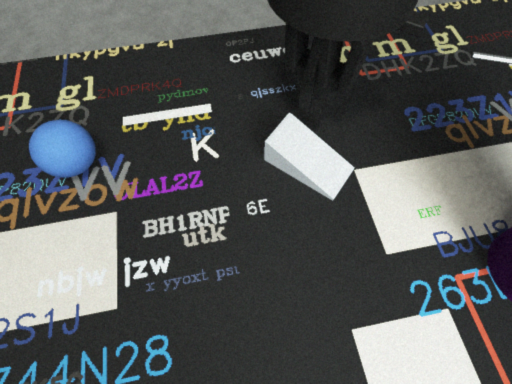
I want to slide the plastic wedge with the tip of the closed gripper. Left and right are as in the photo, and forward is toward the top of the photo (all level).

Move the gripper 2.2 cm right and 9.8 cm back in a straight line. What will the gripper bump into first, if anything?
The plastic wedge
